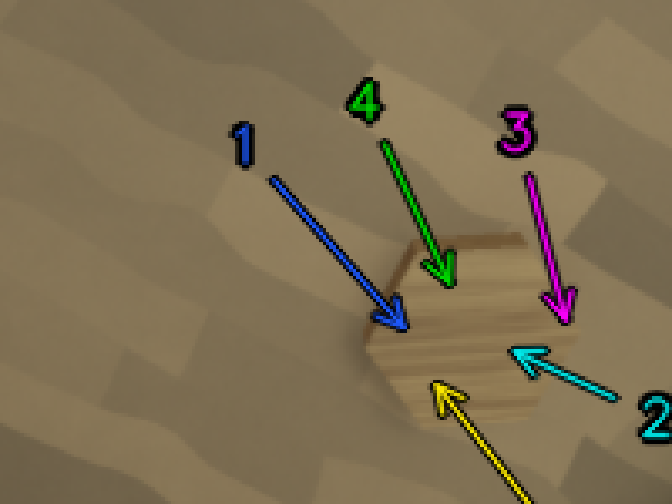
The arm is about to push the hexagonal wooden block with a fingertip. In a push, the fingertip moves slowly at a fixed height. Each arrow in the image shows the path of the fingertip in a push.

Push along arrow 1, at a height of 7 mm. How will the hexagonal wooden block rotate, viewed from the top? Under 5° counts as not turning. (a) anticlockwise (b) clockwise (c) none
a
